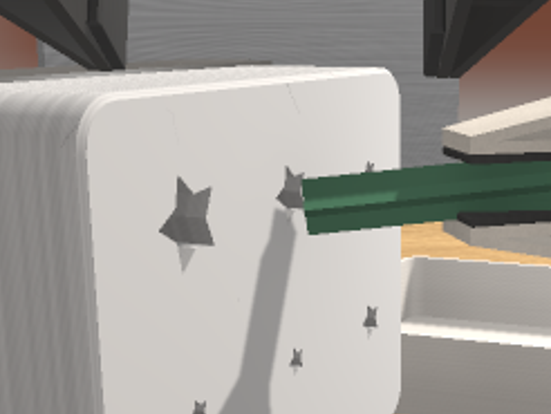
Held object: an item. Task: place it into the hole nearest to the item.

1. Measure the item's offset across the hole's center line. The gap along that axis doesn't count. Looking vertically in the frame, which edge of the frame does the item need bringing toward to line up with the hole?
The top edge
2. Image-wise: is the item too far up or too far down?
Too far down
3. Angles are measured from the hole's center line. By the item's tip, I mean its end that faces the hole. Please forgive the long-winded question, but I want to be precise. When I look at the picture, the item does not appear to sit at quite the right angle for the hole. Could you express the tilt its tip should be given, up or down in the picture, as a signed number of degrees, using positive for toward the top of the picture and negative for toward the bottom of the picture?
+9.9°
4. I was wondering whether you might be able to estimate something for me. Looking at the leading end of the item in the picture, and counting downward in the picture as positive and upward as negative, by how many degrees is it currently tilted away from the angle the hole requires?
+9.9°
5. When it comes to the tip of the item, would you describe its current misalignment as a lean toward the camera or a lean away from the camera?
Toward
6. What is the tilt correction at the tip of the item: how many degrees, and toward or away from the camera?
23.6° away from the camera
